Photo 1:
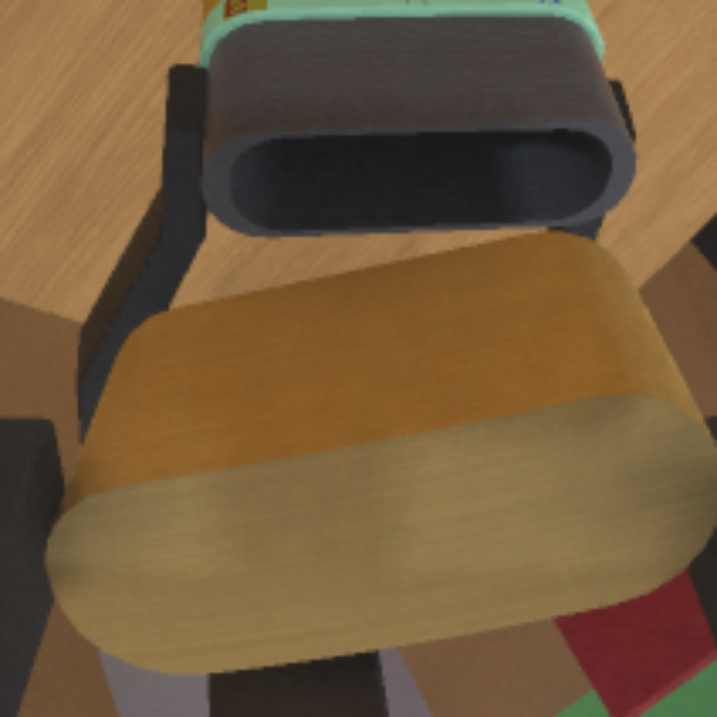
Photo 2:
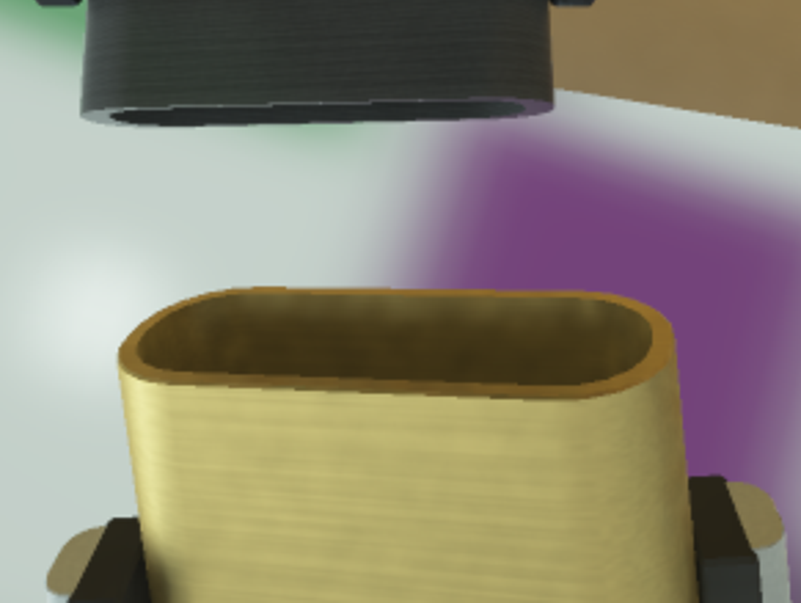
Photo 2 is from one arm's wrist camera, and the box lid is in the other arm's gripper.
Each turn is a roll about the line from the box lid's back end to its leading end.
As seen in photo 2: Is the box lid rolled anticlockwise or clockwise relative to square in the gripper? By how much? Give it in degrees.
Clockwise, 13°
